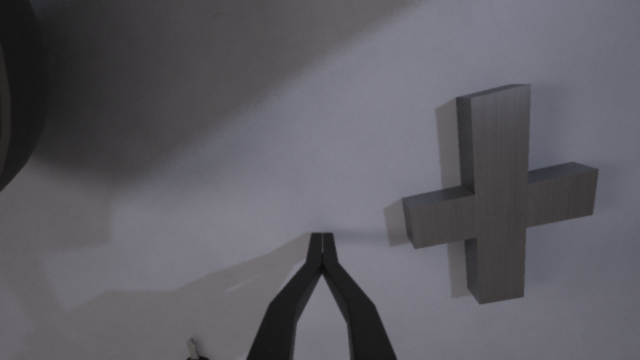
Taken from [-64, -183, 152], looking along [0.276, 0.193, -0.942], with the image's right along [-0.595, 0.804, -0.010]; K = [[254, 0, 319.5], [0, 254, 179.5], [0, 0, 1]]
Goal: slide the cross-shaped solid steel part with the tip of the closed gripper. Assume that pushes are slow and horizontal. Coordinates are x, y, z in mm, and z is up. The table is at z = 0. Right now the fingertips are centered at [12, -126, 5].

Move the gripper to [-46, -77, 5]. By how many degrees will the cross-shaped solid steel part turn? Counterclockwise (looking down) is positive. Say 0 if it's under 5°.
0

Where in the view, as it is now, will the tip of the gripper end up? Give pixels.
[437, 216]

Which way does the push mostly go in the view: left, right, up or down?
right

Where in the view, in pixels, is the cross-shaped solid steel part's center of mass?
[492, 206]
